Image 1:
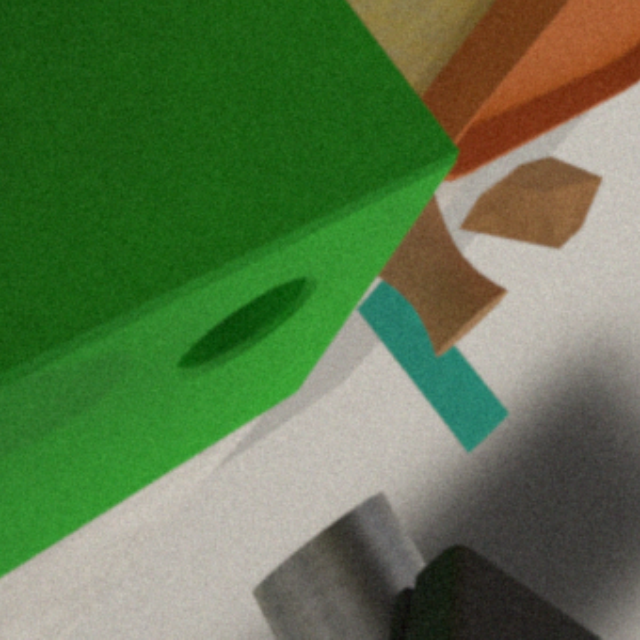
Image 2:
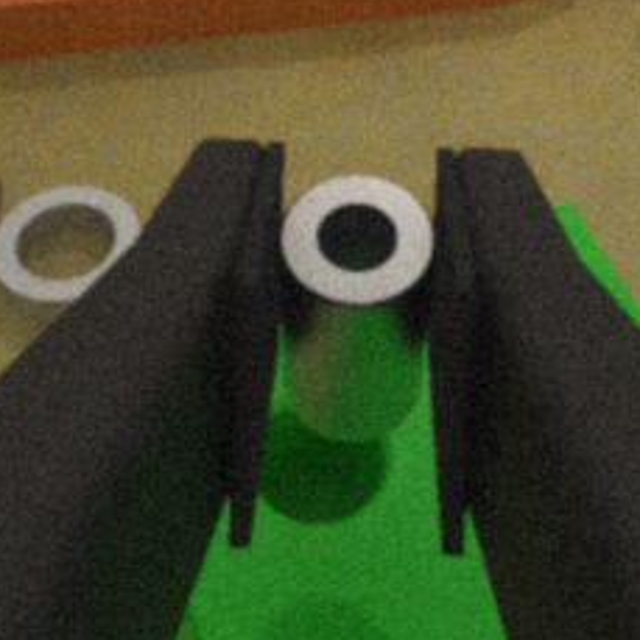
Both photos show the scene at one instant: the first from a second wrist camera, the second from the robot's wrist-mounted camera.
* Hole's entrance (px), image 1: [248, 327]
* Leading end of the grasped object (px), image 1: [320, 541]
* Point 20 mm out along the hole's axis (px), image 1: [357, 508]
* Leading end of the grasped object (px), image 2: [352, 375]
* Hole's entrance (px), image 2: [318, 455]
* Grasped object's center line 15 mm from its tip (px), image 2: [355, 289]
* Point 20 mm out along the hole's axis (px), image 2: [319, 351]
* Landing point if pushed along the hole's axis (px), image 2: [348, 479]
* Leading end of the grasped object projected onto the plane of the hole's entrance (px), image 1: [210, 354]

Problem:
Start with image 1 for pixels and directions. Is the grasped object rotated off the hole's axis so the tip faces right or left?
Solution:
Right

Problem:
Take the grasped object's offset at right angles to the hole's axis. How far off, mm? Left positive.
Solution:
4 mm

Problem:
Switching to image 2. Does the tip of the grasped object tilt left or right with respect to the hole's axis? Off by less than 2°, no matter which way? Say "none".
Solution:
none

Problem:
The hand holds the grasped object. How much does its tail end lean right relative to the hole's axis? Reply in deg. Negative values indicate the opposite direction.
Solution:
0
